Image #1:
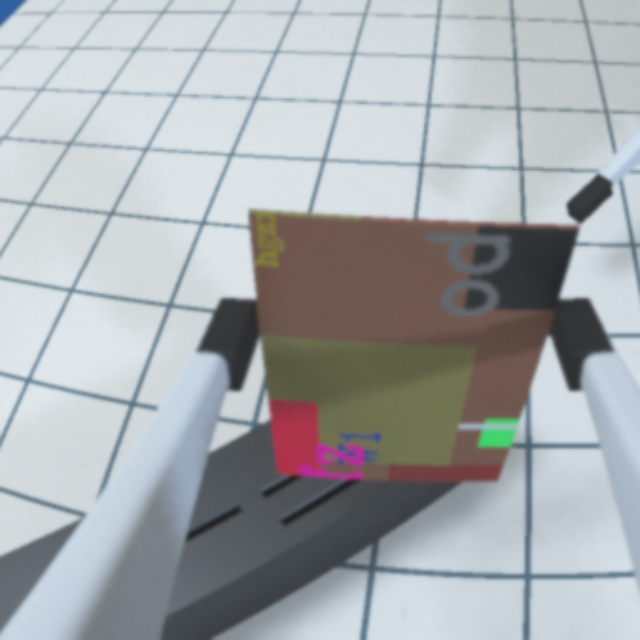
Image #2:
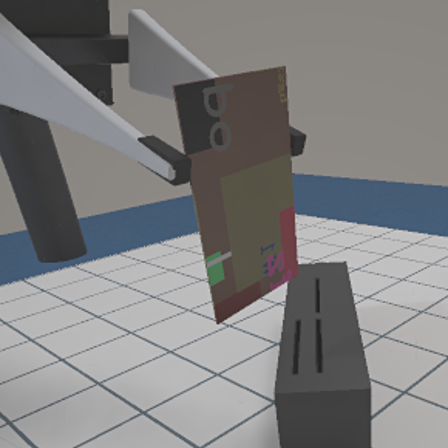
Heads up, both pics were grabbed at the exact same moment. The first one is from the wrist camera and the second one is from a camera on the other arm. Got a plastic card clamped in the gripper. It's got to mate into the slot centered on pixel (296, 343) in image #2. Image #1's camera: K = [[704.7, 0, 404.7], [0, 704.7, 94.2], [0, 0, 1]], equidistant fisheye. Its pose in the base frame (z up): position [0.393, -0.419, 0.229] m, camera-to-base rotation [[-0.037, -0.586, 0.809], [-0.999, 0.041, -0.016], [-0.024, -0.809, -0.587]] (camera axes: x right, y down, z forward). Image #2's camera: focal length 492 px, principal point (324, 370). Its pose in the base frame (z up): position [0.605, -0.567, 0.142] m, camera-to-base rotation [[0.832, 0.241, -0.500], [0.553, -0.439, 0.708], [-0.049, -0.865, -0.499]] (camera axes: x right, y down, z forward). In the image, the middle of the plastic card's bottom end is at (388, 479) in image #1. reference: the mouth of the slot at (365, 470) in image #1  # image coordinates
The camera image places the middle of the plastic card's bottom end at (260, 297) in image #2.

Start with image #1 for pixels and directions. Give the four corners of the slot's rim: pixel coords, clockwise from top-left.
(281, 518), (439, 418), (444, 422), (285, 523)

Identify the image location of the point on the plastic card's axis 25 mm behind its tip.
(394, 427)

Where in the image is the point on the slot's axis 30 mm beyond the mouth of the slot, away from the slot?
(357, 424)

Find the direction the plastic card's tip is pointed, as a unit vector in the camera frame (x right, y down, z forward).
[-0.07, 0.86, 0.51]

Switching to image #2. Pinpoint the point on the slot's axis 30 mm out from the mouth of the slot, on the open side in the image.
(291, 282)

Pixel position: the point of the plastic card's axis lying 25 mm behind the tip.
(254, 244)

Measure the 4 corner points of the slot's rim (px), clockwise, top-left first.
(296, 320), (300, 319), (297, 373), (292, 373)

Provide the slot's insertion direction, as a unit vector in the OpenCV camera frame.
[0.05, 0.87, 0.50]

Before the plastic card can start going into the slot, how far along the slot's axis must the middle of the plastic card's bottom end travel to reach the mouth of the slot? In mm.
23.1 mm

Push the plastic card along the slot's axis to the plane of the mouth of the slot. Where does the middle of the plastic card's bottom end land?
(266, 344)

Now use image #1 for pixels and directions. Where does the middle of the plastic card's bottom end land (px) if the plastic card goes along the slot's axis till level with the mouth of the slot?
(392, 510)

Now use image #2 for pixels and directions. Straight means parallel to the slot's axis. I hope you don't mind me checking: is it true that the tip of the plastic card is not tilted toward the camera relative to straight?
Yes

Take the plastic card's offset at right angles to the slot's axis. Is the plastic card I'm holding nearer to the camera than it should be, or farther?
It's farther than it should be.

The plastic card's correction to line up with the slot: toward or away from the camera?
Toward

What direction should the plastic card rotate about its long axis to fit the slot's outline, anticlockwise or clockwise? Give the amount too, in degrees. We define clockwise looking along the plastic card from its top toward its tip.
anticlockwise, 37 deg

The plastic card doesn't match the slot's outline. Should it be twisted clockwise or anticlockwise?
anticlockwise

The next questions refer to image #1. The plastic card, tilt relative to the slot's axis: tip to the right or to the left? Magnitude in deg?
left, 6 deg
